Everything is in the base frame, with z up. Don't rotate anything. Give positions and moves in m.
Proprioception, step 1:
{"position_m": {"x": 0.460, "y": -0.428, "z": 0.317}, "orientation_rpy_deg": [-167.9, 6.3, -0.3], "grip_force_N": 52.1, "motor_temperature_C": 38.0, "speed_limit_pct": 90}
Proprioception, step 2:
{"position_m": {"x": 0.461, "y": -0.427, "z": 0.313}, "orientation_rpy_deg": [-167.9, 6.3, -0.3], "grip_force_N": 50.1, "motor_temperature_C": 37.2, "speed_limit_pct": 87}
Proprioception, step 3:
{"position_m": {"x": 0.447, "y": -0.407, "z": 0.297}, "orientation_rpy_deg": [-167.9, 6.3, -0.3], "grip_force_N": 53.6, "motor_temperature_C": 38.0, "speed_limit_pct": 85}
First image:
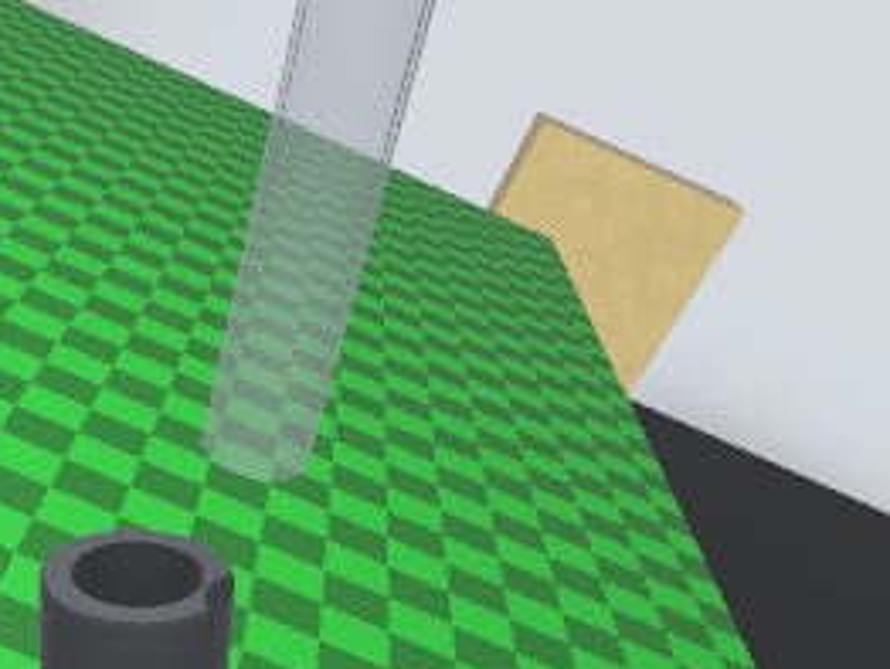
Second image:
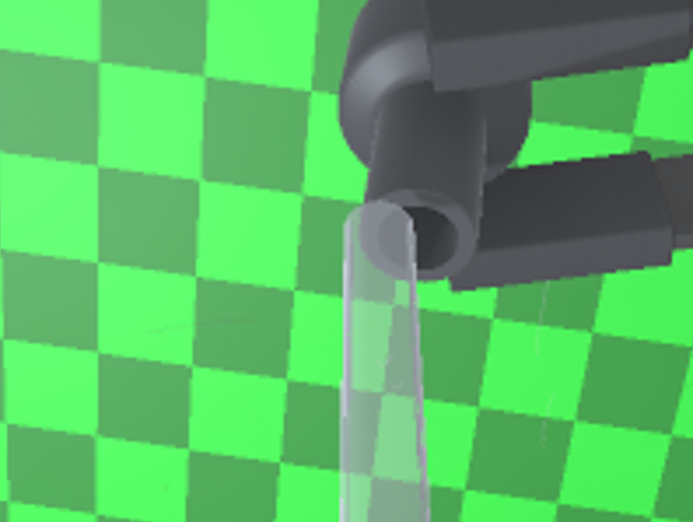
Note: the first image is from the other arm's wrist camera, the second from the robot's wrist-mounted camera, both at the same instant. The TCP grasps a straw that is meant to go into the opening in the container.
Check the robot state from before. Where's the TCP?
{"x": 0.447, "y": -0.407, "z": 0.297}
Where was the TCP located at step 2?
{"x": 0.461, "y": -0.427, "z": 0.313}
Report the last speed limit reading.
85%
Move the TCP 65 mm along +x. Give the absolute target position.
{"x": 0.512, "y": -0.407, "z": 0.297}
